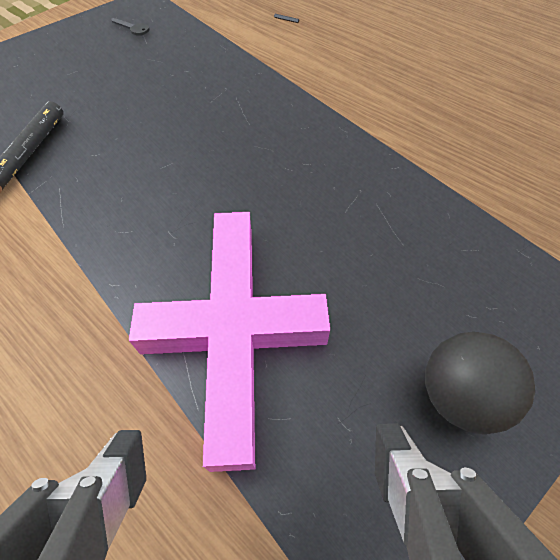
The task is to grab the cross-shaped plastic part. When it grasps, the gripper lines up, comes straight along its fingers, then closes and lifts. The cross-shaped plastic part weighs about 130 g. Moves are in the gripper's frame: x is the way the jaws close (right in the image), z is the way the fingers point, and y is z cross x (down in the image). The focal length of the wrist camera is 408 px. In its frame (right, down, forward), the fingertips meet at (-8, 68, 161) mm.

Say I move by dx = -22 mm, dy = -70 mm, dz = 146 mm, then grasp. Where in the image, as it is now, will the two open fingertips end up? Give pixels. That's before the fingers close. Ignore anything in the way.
(168, 234) and (298, 231)

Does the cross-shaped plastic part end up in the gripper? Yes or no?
Yes

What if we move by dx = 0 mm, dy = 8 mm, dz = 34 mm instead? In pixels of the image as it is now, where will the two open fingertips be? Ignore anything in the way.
(168, 423) and (358, 418)

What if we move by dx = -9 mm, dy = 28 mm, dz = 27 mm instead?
(149, 471) and (341, 466)

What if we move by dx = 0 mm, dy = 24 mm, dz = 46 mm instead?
(177, 438) and (353, 434)

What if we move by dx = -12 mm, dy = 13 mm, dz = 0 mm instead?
(117, 483) and (344, 478)

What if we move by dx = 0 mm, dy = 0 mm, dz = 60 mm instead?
(180, 382) and (349, 378)

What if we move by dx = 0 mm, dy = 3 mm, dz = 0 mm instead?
(145, 461) and (374, 455)

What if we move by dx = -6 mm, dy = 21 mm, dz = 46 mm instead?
(164, 433) and (341, 429)
